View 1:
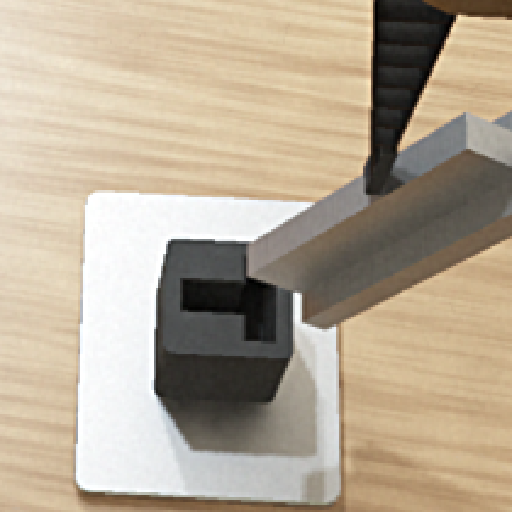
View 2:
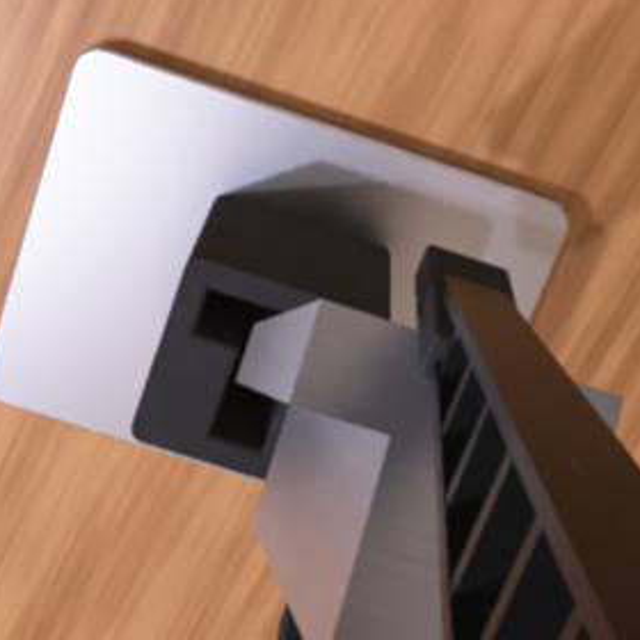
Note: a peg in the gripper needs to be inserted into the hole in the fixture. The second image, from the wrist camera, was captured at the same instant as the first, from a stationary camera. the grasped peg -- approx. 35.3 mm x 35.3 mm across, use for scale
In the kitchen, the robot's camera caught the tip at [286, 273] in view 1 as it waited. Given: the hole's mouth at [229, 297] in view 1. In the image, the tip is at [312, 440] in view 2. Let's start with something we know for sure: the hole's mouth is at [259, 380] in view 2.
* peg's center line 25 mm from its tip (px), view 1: [333, 246]
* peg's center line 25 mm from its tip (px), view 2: [329, 451]
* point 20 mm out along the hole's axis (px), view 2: [248, 427]
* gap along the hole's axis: 42 mm
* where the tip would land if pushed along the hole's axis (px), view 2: [324, 340]
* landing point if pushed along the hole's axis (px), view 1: [267, 324]
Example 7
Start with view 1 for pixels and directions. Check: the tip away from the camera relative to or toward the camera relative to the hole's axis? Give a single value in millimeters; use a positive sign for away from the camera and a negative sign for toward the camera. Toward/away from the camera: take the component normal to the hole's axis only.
-6
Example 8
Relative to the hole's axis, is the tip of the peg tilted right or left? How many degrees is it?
left, 29°
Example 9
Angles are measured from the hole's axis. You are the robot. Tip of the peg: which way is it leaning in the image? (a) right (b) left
b
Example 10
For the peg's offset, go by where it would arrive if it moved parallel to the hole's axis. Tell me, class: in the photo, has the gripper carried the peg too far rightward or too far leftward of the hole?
It has carried it too far rightward.
